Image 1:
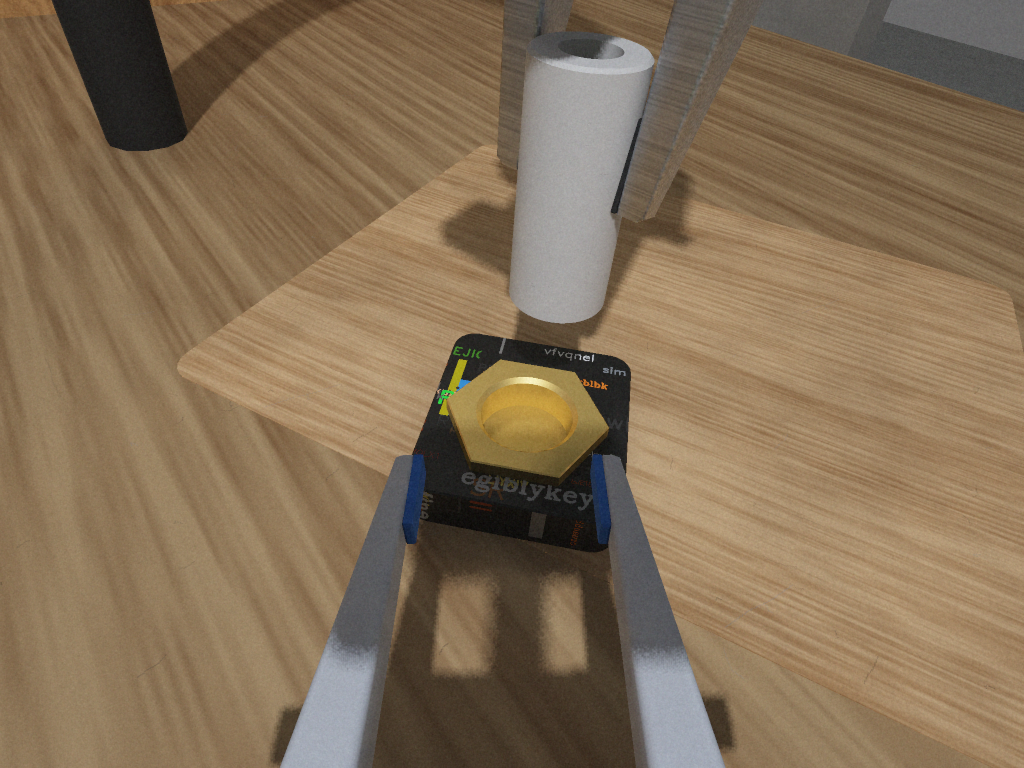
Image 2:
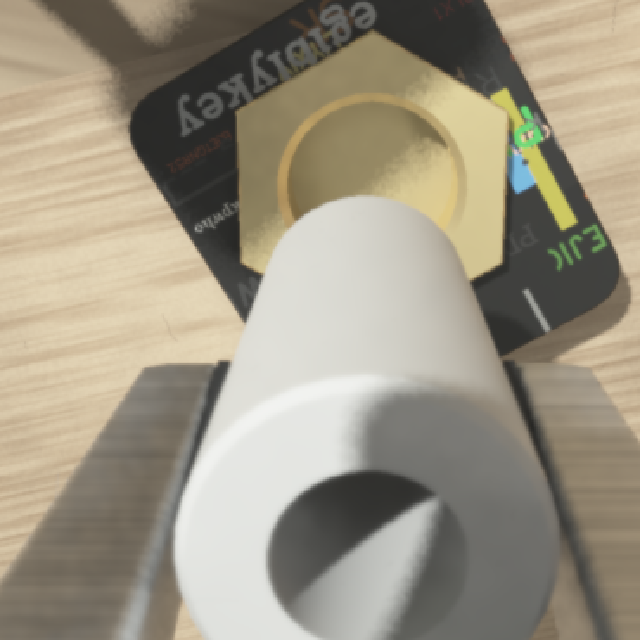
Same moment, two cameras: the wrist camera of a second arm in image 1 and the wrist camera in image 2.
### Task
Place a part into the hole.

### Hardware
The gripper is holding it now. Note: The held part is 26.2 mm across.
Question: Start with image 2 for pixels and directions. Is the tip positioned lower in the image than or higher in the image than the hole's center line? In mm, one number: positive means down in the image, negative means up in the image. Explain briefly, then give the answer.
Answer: Tip at (365, 296), hole at (372, 189)
Gap along the axis ≈ 44.7 mm
Pushed straight in, it lands at (365, 220)
Its miss has a component of 31.4 px down in the image
Scale that way ≈ 5.69 px/mm
Offset = 31.4 / 5.69 = 5.5 mm
So: +5.5
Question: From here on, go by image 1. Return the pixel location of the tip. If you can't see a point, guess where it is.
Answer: (556, 293)
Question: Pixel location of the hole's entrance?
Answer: (527, 412)
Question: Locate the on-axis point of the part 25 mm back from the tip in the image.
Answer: (568, 209)
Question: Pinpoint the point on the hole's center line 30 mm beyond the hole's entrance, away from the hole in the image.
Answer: (535, 341)
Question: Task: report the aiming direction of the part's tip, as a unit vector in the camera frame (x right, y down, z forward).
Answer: [-0.07, 0.72, 0.69]
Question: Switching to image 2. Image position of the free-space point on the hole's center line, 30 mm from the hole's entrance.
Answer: (373, 228)
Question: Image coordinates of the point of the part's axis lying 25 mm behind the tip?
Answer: (366, 367)
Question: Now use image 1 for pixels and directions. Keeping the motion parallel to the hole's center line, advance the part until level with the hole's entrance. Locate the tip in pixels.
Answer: (540, 405)
